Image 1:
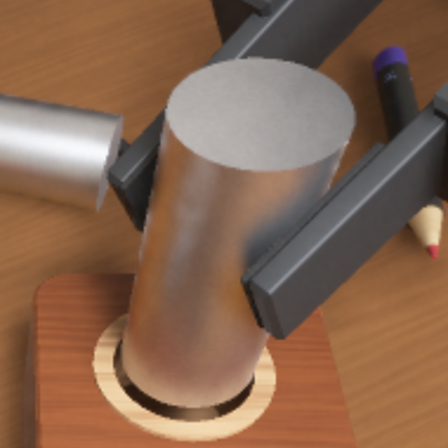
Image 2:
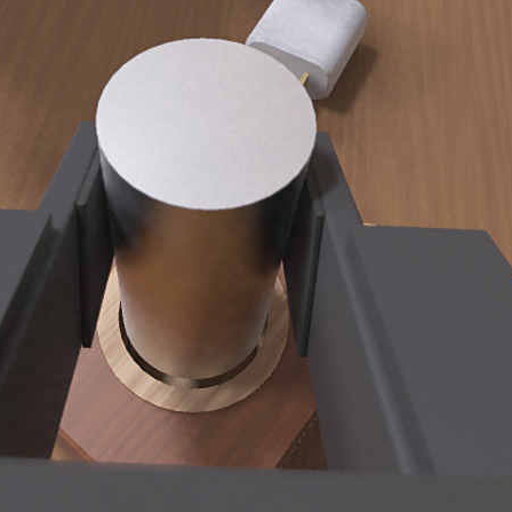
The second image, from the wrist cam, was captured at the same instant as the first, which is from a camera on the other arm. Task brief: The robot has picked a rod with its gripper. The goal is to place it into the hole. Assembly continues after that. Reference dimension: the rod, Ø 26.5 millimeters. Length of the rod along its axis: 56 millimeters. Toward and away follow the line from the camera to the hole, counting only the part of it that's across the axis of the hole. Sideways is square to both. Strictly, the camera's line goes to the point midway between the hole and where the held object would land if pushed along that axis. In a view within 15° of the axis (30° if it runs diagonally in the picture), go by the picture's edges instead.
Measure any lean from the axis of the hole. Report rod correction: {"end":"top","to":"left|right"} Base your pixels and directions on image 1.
{"end":"top","to":"right"}
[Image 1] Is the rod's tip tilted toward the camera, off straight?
No.
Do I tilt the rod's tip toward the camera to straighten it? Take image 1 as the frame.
Yes.
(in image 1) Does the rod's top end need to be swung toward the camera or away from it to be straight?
The top end needs to be swung away from the camera.
